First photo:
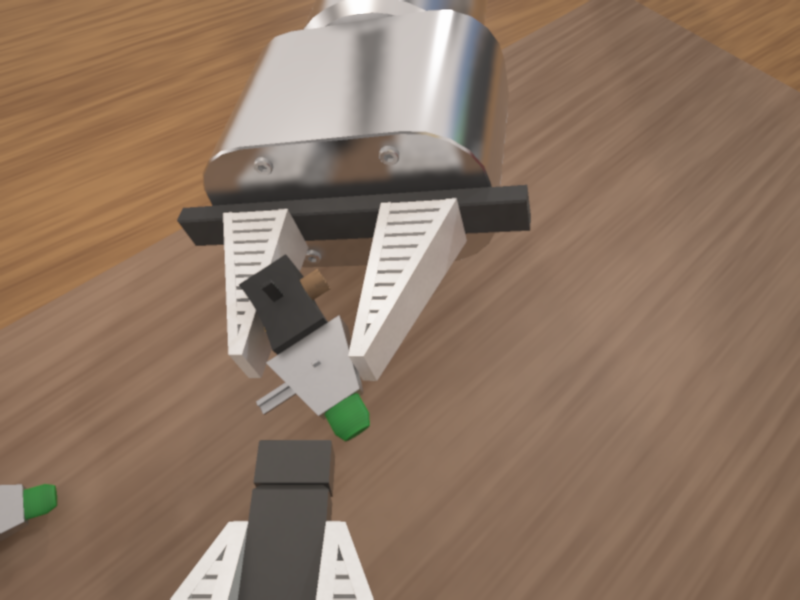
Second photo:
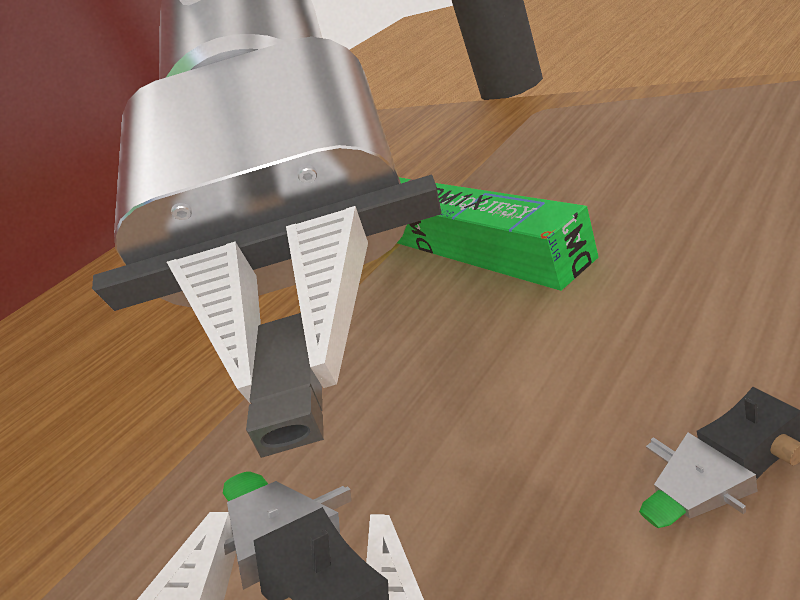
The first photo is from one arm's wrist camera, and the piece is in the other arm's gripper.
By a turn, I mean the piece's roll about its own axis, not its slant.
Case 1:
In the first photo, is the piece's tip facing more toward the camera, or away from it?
Toward
